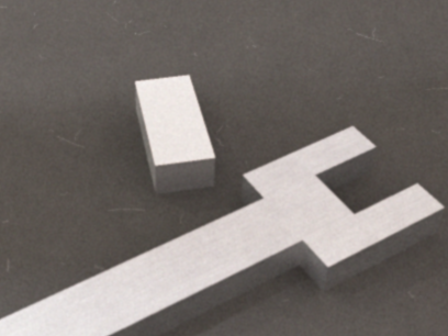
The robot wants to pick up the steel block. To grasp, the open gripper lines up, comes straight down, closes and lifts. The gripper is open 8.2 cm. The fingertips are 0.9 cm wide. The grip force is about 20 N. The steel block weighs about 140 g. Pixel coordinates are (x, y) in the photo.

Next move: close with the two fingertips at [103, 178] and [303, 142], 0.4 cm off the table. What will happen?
It's held firmly, and lifts cleanly.
